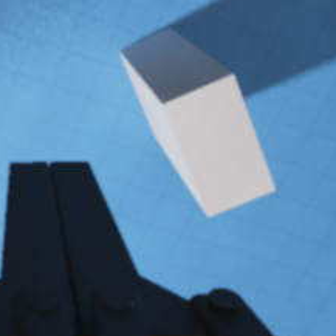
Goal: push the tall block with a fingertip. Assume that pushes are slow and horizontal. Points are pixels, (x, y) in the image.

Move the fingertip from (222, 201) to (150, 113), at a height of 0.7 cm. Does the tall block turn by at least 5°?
Yes.
